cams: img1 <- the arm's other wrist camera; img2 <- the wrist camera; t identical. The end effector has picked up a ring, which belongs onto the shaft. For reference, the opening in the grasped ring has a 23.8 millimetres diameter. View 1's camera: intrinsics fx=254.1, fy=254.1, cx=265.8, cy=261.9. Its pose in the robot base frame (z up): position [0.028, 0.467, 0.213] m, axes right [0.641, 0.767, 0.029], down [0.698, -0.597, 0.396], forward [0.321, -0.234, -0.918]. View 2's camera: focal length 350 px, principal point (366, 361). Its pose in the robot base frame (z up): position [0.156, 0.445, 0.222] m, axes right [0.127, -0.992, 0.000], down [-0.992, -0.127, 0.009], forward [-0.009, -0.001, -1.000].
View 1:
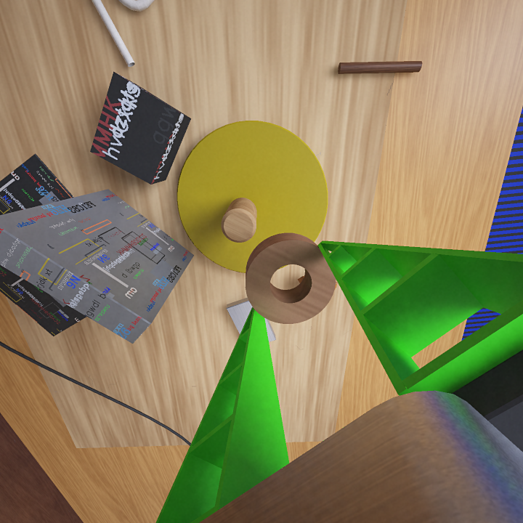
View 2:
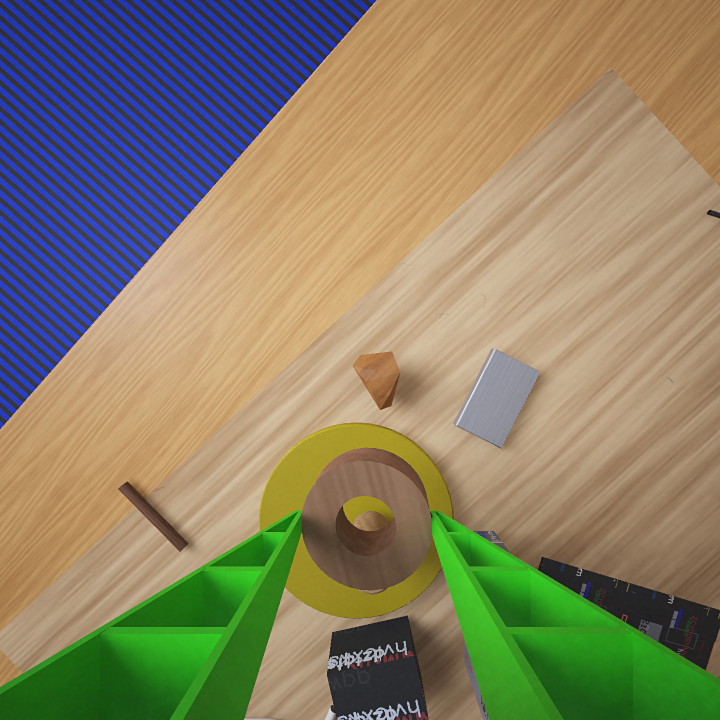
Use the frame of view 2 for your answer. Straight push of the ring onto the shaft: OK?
Not yet. Tilt the ring's back end 5° right, pivoting on its leading end. Move the ring 0.5 mm right and 39.7 mm away from the camera. Then guide it straight on.
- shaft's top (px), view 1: (238, 226)
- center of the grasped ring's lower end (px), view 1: (286, 272)
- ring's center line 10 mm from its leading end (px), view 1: (288, 278)
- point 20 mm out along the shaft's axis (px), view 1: (236, 236)
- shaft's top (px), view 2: (372, 573)
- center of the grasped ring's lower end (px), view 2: (369, 504)
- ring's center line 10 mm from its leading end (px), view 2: (367, 515)
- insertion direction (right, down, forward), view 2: [0.00, -0.01, 1.00]
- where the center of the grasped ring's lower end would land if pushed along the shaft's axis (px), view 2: (369, 492)
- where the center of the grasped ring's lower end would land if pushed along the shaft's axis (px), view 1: (284, 263)
